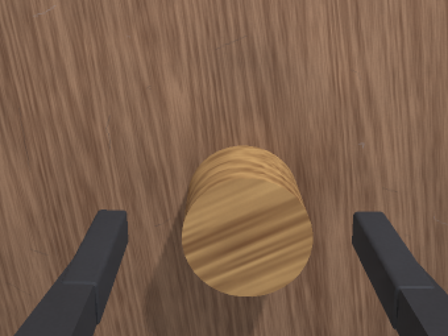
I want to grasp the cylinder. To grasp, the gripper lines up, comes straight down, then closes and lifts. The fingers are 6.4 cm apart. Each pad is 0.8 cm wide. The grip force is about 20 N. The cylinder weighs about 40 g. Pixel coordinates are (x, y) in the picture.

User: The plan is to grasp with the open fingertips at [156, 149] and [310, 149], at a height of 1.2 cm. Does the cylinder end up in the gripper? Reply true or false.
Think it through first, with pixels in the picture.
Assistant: Way in: clear.
The fingers overlap it by 2.3 cm from their tips.
They only catch its edge, so the first finger pushes it aside.
Answer: false
